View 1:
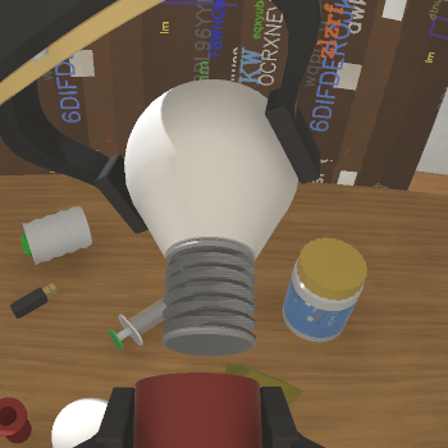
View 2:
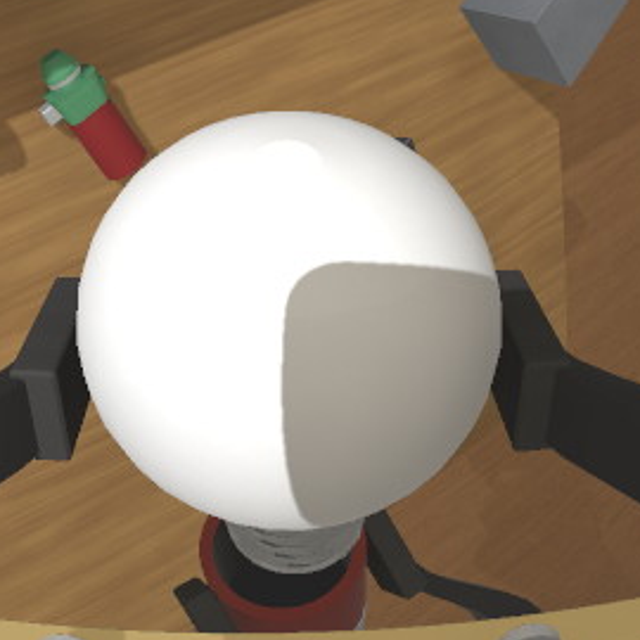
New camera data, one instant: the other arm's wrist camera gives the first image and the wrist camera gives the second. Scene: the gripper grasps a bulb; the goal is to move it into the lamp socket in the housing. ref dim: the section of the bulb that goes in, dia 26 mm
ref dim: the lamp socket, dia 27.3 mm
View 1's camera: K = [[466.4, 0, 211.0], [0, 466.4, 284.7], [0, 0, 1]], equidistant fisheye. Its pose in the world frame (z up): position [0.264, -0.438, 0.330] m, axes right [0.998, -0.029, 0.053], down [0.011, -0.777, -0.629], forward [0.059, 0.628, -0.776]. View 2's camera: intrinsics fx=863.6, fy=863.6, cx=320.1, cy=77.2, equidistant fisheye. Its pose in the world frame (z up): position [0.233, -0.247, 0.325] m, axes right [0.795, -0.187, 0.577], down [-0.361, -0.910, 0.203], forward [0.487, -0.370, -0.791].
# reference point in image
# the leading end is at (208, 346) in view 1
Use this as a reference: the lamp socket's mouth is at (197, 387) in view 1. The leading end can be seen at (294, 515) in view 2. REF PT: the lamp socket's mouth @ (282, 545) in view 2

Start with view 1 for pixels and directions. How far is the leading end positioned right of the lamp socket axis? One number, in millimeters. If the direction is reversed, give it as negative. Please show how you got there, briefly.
Leading end at (208, 346), lamp socket at (197, 387)
Gap along the axis ≈ 11.1 mm
Pushed straight in, it lands at (209, 386)
Its miss has a component of 11.8 px right
Scale that way ≈ 3.84 px/mm
Offset = 11.8 / 3.84 = 3.1 mm
Answer: 3.1

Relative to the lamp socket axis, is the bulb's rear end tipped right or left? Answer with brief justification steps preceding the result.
Leading end at (208, 346)
50 mm back along its center line: (211, 188)
If it were straight, that would be at (206, 192)
The difference has a component of 4.8 px right
At about 3.2 px/mm, that's 4.8 / 3.2 = 1.5 mm
Its rear end leans asin(1.5 / 50) = 2° that way, so its leading end points left
Answer: right

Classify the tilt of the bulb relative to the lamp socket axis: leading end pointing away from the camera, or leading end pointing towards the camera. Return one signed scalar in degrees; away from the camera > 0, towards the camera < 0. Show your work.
Leading end at (208, 346)
50 mm back along its center line: (211, 188)
If it were straight, that would be at (206, 192)
The difference has a component of 3.9 px towards the camera
At about 1.87 px/mm, that's 3.9 / 1.87 = 2.1 mm
Its rear end leans asin(2.1 / 50) = 2° that way, so its leading end points away from the camera
Answer: 2

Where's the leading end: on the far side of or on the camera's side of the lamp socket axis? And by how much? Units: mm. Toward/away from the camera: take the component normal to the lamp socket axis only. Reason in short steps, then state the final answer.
View 1: leading end at (208, 346), lamp socket at (197, 387)
View 2: leading end at (294, 515), lamp socket at (282, 545)
Let g be the gap along the axis, d the offset away from view 1's camera, and s the offset to the right in view 1
s ≈ 3.1 mm
In view 1 it looks 11.0 mm out along the axis: 0.98 g - 0.21 d = 11.0
In view 2 it looks 5.3 mm out along the axis: 0.43 g + 0.82 d + 0.38 s = 5.3
Solving: g = 11.1 mm, d = -0.8 mm
Answer: camera's side, 0.8 mm
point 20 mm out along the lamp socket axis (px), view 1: (197, 315)
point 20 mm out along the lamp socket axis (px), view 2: (274, 498)
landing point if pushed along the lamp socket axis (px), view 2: (297, 540)
